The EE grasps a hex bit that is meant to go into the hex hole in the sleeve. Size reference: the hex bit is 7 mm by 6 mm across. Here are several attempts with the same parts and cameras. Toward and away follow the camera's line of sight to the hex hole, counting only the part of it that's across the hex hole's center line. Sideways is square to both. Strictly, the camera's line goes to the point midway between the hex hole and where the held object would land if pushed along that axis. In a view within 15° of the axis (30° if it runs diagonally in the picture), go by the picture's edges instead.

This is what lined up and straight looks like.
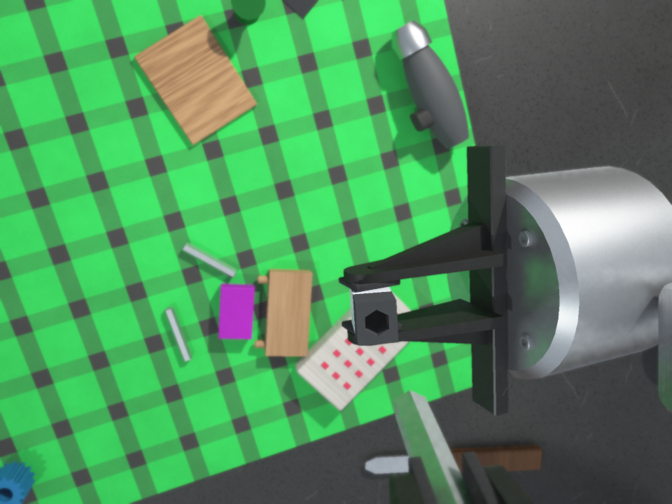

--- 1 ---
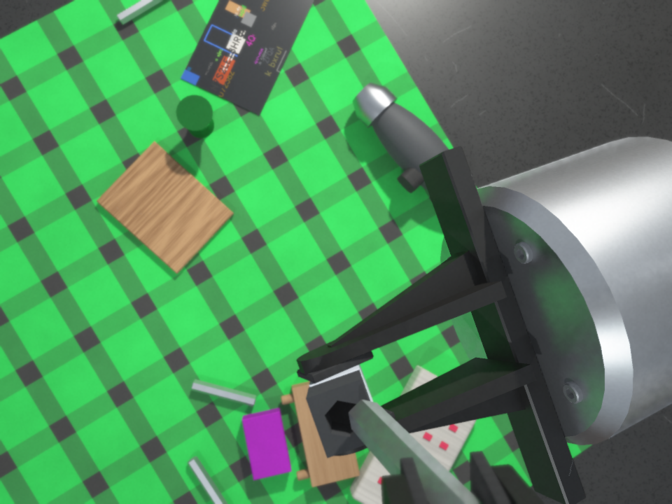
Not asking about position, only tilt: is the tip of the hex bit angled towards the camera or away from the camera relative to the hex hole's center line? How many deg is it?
10° towards
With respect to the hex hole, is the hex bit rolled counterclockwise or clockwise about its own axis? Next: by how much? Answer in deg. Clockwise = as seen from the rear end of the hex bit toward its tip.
7° clockwise
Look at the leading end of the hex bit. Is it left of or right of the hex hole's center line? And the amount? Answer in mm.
3.9 mm right
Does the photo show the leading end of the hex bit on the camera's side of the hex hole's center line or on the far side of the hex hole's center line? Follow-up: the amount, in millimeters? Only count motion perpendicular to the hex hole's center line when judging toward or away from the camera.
1.2 mm to the camera's side
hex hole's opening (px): [343, 418]
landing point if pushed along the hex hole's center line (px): [363, 411]

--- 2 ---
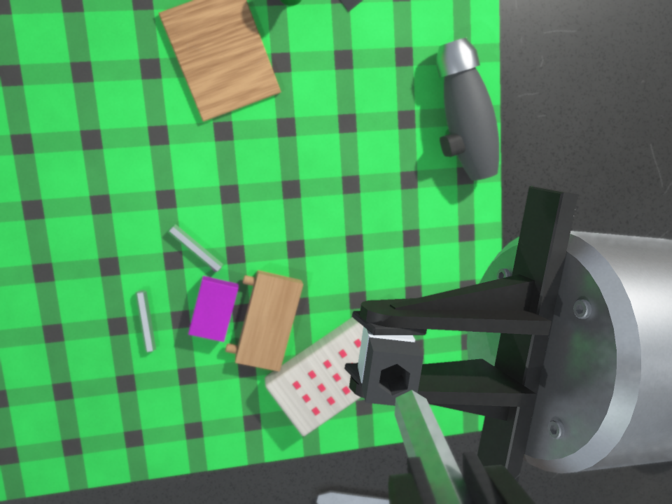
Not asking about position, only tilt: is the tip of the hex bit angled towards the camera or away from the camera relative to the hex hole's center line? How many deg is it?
0°
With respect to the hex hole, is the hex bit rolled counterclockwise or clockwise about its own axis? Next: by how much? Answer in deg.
4° counterclockwise
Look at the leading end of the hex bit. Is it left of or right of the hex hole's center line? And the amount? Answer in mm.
1.2 mm right
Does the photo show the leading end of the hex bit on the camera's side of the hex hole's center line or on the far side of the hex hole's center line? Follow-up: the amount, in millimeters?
2.2 mm to the camera's side
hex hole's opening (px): [394, 379]
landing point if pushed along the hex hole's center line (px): [396, 369]

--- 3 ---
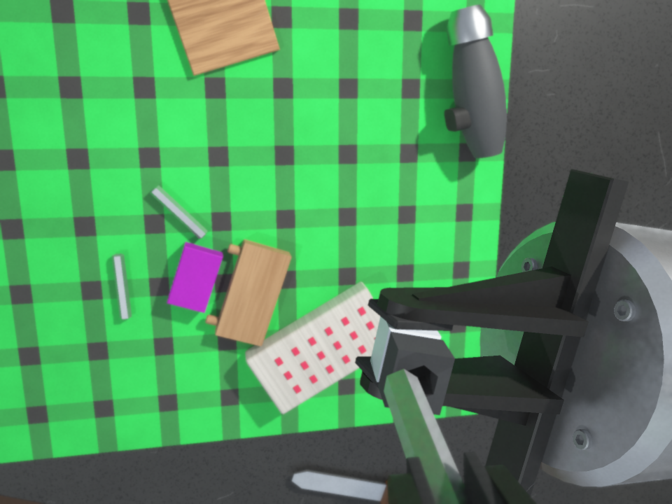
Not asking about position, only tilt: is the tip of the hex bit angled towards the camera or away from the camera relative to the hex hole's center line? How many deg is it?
8° towards
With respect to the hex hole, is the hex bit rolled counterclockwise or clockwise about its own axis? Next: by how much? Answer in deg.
4° counterclockwise
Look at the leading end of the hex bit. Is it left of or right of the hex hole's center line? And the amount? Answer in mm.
3.5 mm left
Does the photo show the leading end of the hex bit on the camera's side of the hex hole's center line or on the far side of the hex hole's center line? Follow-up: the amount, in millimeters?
2.9 mm to the camera's side
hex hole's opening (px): [419, 383]
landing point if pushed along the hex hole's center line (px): [398, 377]

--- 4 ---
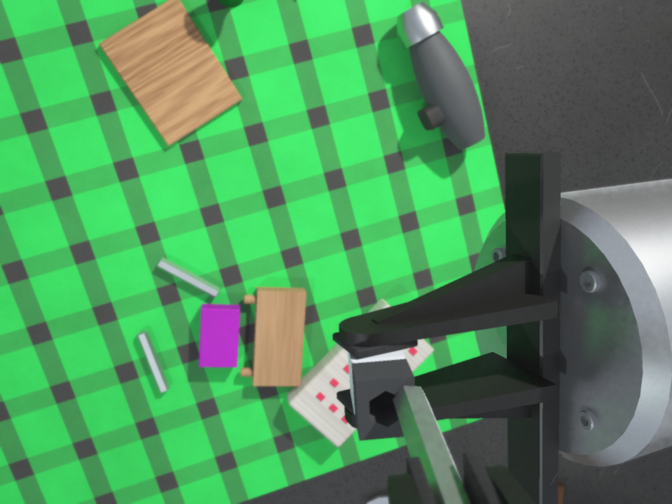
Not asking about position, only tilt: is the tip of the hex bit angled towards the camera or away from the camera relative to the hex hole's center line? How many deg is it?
3° towards
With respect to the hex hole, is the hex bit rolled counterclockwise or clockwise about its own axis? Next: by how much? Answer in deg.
22° counterclockwise
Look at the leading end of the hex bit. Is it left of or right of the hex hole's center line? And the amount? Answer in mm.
5.0 mm right
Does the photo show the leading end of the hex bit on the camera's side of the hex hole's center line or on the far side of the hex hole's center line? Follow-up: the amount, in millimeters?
0.5 mm to the camera's side
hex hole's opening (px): [386, 409]
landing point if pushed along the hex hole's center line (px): [409, 398]
